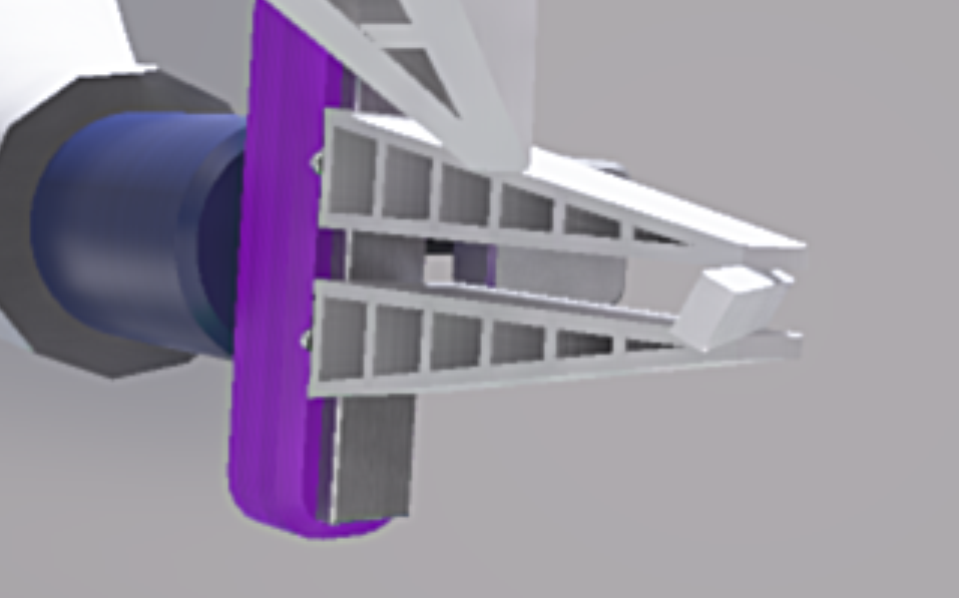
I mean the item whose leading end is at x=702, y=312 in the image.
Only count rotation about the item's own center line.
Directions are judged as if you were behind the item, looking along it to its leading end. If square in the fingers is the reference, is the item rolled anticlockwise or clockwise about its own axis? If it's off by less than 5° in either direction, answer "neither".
anticlockwise

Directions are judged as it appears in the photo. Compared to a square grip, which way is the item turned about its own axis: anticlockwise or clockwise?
clockwise
